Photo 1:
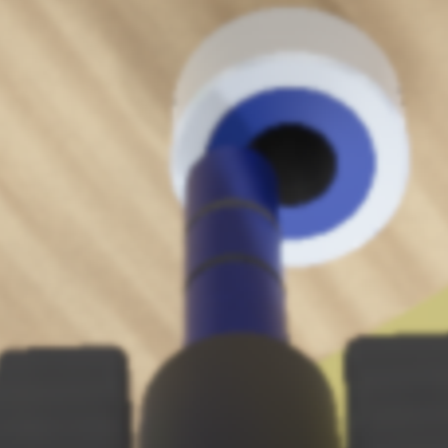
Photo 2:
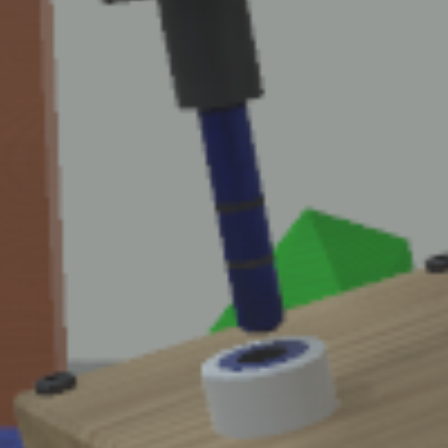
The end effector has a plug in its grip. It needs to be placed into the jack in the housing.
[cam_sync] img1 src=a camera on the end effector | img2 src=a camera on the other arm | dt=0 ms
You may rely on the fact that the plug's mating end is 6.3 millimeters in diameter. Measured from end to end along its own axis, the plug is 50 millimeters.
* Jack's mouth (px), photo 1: (290, 164)
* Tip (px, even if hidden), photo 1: (230, 182)
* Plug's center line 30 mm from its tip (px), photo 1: (238, 418)
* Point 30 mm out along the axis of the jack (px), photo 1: (301, 407)
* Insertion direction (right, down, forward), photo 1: [-0.01, -0.46, 0.89]
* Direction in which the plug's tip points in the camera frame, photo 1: [-0.03, -0.43, 0.90]
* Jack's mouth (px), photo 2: (263, 355)
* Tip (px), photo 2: (262, 329)
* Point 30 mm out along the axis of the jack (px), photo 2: (213, 125)
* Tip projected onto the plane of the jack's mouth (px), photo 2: (266, 346)
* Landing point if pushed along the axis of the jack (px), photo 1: (230, 166)
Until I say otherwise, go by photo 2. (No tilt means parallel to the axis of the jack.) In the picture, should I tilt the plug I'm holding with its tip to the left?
No
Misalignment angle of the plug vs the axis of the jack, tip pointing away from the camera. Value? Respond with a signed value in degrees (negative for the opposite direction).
2
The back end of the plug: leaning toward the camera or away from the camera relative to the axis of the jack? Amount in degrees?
Toward, 2 deg
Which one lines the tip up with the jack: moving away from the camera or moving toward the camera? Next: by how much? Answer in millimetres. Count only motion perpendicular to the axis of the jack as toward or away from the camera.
Toward, 4.1 mm
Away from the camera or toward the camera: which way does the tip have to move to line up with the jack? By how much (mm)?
Toward, 4.1 mm
